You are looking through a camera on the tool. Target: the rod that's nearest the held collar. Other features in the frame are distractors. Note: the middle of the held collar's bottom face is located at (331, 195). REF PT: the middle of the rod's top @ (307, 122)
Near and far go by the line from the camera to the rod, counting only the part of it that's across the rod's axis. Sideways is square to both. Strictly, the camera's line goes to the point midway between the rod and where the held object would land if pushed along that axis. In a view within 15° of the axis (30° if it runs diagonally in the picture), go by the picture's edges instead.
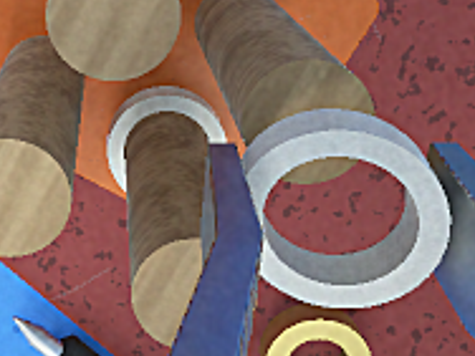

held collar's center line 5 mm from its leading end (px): (336, 214)
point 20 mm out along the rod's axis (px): (351, 182)
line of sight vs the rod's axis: 29°
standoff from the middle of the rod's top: 0.52 cm
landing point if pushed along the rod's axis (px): (321, 179)
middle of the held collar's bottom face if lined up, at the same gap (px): (317, 136)
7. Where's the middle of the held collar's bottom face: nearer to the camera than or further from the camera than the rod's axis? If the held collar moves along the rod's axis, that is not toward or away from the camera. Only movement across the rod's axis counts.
further
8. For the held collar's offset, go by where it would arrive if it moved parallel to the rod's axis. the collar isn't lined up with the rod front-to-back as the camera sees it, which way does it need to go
forward, toward the camera
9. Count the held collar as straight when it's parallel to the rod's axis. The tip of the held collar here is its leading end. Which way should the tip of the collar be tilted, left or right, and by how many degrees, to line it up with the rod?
Left, 10 degrees
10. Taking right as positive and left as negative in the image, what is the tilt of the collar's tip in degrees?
10°
